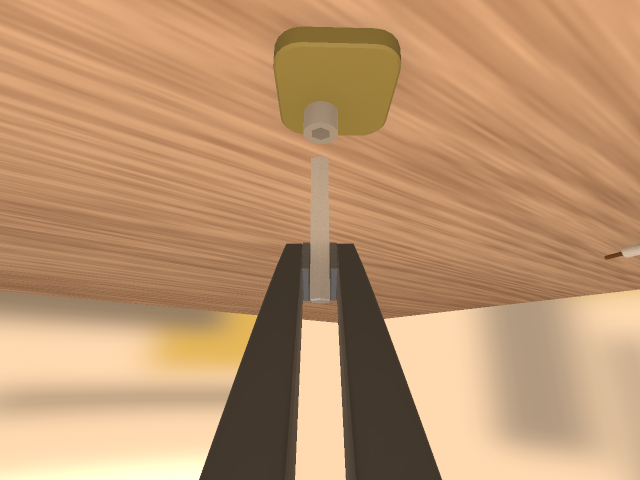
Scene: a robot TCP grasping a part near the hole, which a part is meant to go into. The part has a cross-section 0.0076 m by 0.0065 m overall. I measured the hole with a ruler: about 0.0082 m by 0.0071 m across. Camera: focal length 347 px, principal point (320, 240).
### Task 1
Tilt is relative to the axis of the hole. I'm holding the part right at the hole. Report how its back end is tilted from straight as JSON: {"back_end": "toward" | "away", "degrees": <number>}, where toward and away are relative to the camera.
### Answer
{"back_end": "toward", "degrees": 1.7}

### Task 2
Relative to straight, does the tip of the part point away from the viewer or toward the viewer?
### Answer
away

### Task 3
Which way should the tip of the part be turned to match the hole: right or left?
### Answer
Right
